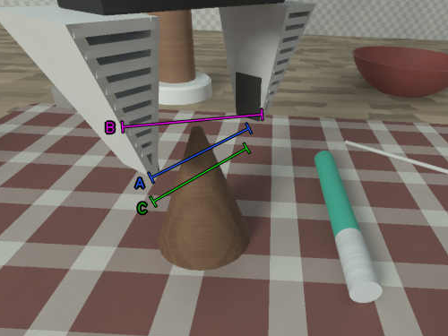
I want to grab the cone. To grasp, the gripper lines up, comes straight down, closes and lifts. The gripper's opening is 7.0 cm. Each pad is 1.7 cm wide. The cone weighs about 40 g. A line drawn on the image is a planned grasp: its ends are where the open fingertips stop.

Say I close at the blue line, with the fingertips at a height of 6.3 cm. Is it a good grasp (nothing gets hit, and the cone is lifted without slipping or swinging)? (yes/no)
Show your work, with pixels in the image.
Open fingertips: [151, 177] and [248, 128]
Way in: clear.
The fingers overlap it by 0.9 cm from their tips.
Width at the pads: 1.1 cm
Once gripped, the pads press on it about 20° from head-on.
Weight: about 40 g
Center of mass: [203, 211], 0.2 cm horizontally from the middle of where it's gripped
The pads can hold that.
Answer: yes
